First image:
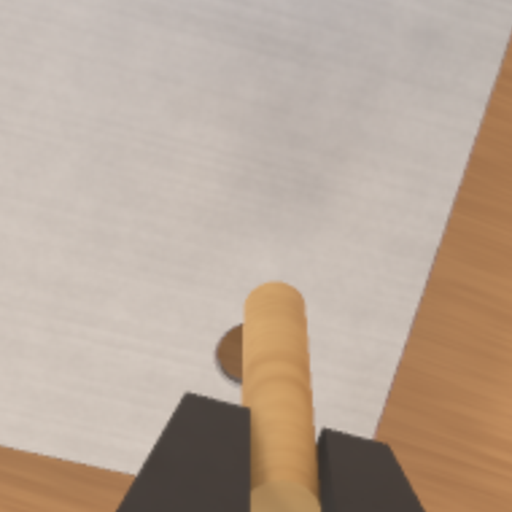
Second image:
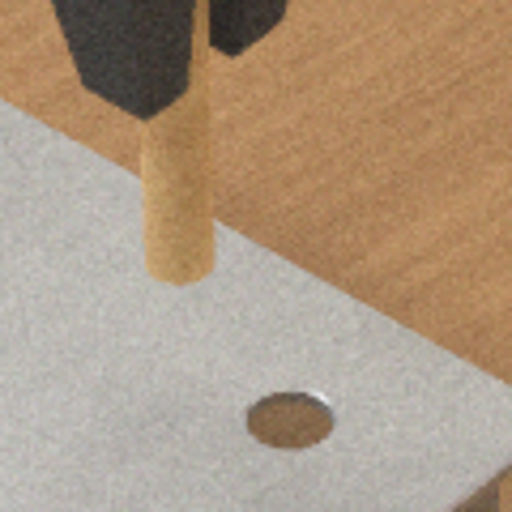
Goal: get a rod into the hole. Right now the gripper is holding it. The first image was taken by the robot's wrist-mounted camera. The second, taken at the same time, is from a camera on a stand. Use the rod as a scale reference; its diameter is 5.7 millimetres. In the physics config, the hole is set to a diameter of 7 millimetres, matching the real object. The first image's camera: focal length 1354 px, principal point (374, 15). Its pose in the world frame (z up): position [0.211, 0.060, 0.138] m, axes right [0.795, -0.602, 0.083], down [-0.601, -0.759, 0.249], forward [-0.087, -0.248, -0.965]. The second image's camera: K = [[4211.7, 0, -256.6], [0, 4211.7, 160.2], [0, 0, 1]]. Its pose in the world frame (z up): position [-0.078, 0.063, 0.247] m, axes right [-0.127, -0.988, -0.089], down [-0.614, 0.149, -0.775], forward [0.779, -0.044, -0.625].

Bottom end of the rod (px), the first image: (274, 310)
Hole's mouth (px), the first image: (252, 356)
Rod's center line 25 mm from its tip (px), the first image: (278, 466)
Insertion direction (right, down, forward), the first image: [-0.08, -0.25, 0.96]
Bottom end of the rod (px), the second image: (180, 262)
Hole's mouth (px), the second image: (290, 417)
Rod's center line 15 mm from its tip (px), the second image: (175, 117)
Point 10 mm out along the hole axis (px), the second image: (289, 324)
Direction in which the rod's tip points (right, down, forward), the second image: [0.09, 0.78, 0.63]
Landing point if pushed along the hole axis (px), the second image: (183, 364)
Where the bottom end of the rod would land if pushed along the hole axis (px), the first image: (273, 258)
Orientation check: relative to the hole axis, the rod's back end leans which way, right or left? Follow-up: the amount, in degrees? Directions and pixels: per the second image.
0°
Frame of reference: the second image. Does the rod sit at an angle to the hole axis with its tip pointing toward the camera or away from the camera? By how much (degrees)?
0°
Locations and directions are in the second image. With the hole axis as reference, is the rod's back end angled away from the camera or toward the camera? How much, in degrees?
0°
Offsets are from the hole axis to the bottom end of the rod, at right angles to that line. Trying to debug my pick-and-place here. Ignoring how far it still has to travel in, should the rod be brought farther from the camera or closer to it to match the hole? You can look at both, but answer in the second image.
Closer
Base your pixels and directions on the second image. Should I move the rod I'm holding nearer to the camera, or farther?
I should move it nearer.
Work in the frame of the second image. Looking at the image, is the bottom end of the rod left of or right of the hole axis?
Left
